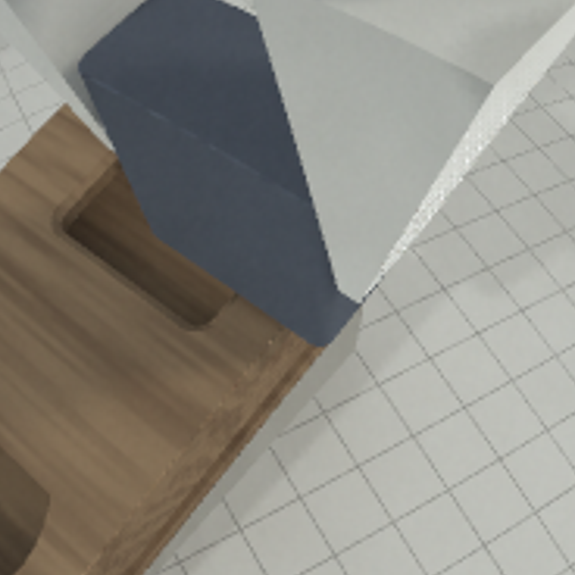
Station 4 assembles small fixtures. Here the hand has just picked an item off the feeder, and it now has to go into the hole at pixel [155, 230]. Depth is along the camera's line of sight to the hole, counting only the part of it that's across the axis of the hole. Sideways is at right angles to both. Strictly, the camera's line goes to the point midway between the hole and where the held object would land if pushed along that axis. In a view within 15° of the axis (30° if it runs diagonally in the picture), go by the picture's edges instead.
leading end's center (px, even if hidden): (265, 247)
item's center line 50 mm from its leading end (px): (240, 96)
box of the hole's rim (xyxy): [52, 148, 272, 329]
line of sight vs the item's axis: 27°
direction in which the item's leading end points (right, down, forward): [0.04, 0.21, 0.98]
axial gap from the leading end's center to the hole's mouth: 4.6 mm
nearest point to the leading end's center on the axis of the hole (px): (150, 221)
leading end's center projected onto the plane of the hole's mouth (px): (268, 257)
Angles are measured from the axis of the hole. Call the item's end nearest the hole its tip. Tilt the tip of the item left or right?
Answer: Right
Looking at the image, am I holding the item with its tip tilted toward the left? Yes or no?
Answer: Yes
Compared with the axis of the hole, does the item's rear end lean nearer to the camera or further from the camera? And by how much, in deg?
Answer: nearer, 2°
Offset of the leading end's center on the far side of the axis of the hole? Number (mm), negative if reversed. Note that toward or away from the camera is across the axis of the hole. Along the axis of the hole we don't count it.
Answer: -18.3
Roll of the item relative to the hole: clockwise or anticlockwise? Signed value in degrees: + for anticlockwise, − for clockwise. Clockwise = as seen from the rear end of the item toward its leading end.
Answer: 1
